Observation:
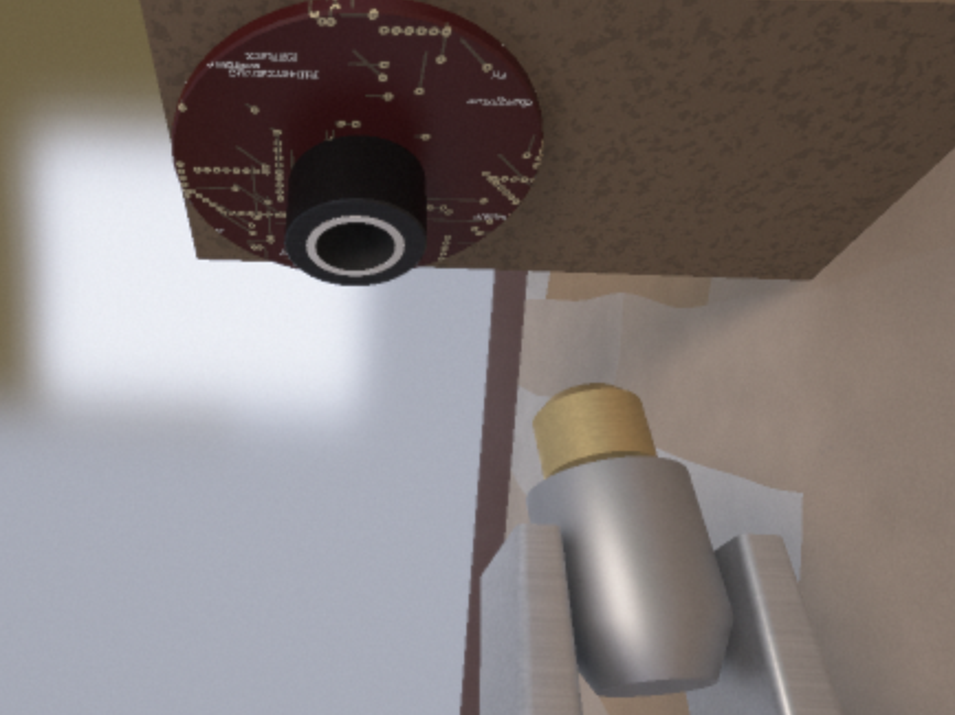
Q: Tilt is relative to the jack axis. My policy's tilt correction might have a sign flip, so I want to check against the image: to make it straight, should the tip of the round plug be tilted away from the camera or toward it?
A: The tip should be tilted toward the camera.
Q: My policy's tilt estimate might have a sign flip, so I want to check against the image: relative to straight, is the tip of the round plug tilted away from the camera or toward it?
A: The tip is tilted away from the camera.
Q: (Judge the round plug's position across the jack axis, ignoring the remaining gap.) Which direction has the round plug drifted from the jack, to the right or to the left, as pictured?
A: It has drifted to the right.
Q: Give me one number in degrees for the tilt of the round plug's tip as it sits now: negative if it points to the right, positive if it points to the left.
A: +6°
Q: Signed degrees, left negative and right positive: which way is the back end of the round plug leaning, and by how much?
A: +6°
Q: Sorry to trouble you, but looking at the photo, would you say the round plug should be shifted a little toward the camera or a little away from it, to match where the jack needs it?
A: away
